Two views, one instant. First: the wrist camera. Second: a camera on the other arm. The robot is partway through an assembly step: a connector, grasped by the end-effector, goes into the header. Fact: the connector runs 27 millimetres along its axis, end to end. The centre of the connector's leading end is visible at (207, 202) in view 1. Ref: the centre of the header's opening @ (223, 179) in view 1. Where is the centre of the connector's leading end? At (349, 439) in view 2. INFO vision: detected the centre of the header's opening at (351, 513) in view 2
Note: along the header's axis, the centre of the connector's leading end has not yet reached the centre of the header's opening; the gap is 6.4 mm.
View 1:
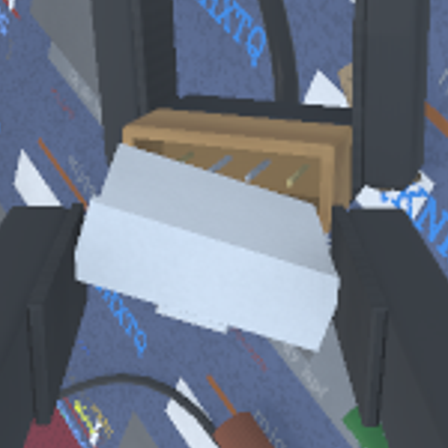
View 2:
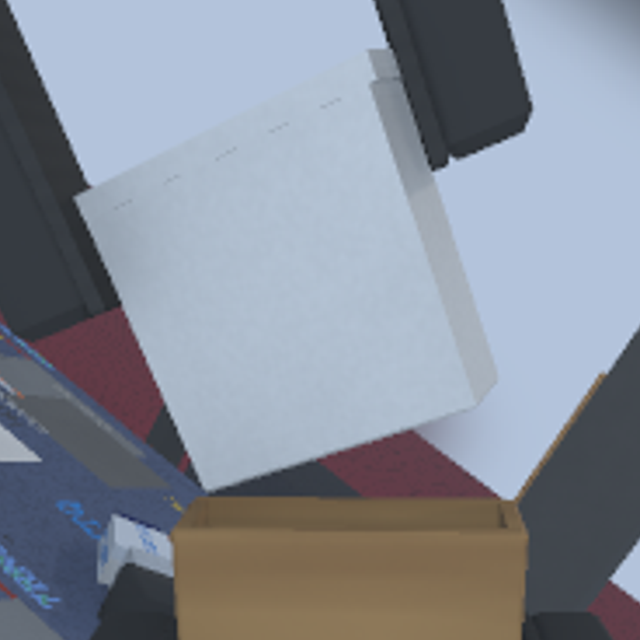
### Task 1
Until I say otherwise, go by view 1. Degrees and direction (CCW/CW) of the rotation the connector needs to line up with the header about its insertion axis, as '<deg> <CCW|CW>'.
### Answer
17.9 CCW
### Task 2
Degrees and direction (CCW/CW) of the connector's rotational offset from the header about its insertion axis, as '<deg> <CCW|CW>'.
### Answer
17.9 CW
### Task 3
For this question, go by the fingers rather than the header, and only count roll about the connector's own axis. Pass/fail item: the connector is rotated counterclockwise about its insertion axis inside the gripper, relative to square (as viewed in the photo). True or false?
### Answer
False
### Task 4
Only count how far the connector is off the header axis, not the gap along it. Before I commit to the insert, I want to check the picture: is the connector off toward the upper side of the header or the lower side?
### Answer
It's off toward the lower side in the picture.
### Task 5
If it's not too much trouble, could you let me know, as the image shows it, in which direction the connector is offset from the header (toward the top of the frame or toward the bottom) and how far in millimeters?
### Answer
Toward the bottom of the frame, 1.4 mm
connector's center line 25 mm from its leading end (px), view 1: (207, 273)
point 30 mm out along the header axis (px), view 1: (128, 252)
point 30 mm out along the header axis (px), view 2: (350, 142)
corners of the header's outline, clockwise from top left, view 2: (208, 499), (499, 502), (508, 528), (191, 525)
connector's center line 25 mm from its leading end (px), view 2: (236, 147)
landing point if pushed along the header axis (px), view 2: (349, 509)
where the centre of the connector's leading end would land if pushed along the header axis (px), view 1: (224, 189)
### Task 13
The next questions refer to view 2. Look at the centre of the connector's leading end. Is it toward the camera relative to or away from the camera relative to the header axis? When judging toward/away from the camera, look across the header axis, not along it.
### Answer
away
